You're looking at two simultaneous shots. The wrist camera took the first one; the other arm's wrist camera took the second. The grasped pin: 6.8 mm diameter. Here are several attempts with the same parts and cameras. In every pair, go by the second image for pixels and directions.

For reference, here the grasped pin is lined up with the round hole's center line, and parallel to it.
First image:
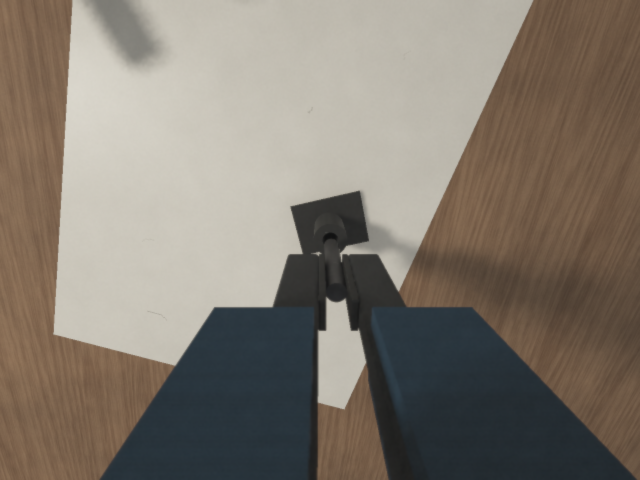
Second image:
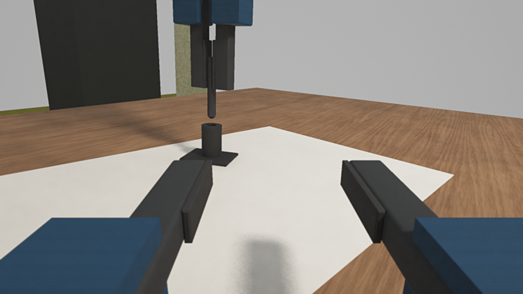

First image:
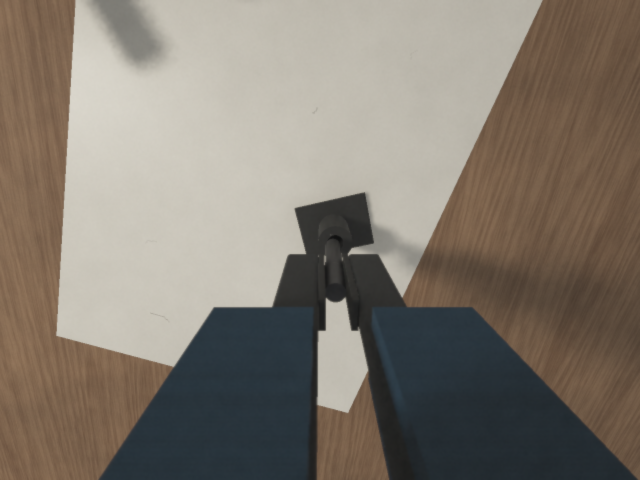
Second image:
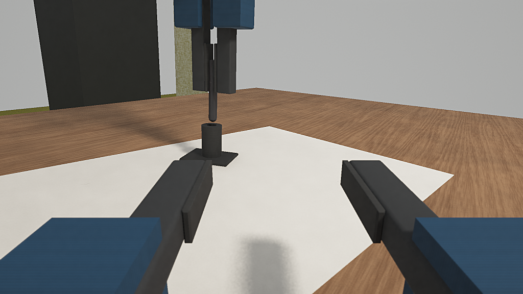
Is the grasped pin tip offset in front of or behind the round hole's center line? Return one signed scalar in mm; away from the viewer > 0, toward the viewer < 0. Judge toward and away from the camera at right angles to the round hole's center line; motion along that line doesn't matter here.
-1.3

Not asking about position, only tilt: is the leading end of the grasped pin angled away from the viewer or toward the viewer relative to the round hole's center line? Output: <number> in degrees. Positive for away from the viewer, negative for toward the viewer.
+0.5
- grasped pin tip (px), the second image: (212, 121)
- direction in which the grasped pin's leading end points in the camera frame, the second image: [-0.06, 0.96, 0.29]

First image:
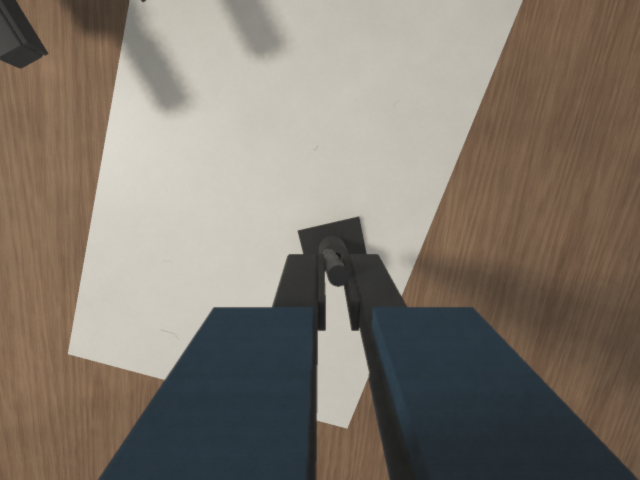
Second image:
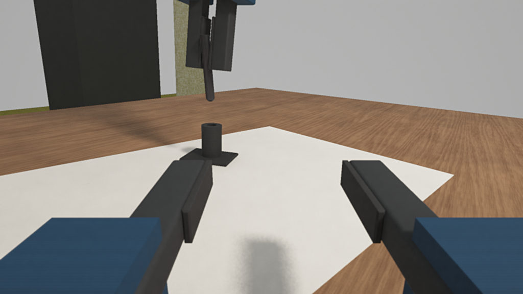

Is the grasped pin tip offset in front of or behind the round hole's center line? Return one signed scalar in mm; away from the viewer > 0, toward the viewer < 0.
-9.1

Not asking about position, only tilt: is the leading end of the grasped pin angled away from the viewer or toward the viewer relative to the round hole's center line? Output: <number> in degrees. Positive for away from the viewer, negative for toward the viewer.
+4.9
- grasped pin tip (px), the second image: (210, 101)
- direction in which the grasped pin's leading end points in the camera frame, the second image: [0.03, 0.93, 0.37]

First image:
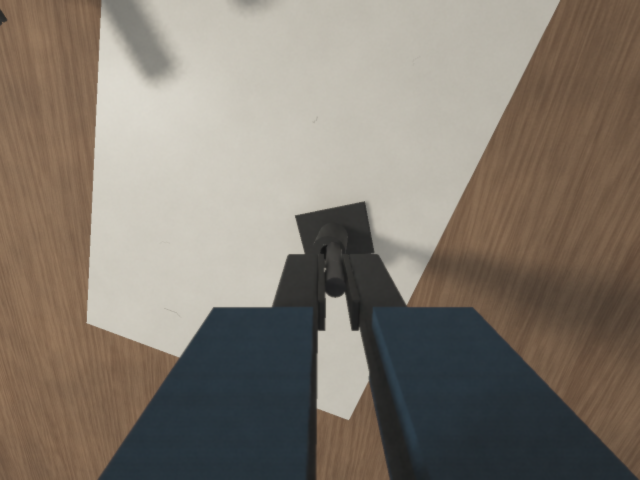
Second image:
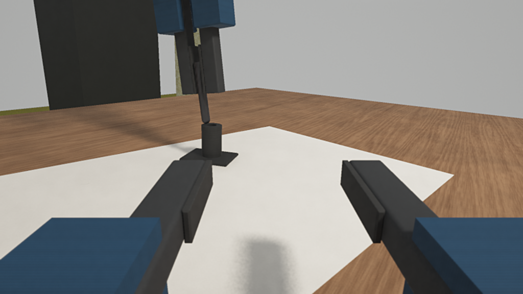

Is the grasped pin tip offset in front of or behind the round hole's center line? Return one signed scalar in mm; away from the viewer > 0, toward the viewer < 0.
-1.2

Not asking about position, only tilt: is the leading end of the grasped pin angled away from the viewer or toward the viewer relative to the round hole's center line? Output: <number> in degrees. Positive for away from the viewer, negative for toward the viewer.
+0.4
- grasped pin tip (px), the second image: (206, 123)
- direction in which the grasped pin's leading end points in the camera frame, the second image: [0.07, 0.95, 0.31]

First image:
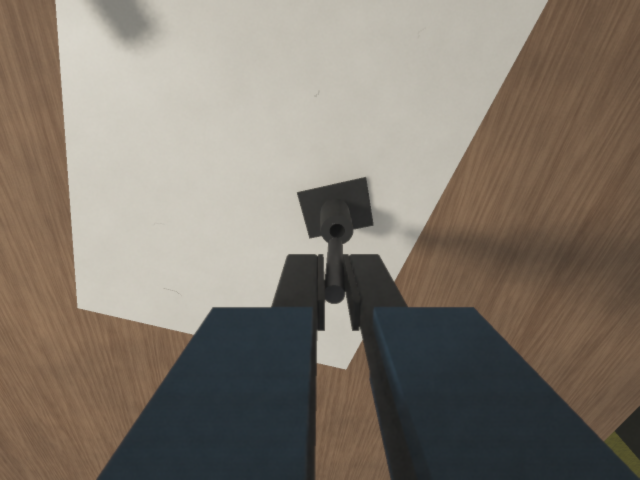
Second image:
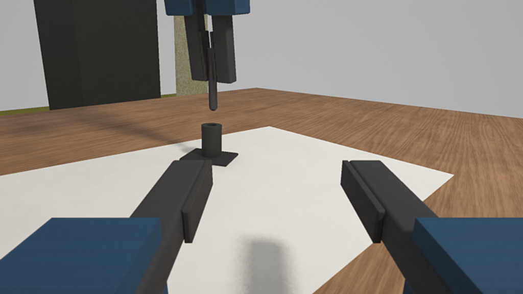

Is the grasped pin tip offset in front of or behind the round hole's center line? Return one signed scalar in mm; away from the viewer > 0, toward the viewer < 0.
-0.6

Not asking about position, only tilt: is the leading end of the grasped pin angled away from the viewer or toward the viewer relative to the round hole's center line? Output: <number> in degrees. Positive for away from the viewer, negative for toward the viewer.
+8.4
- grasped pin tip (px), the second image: (213, 110)
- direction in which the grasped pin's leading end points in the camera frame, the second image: [-0.04, 0.91, 0.42]
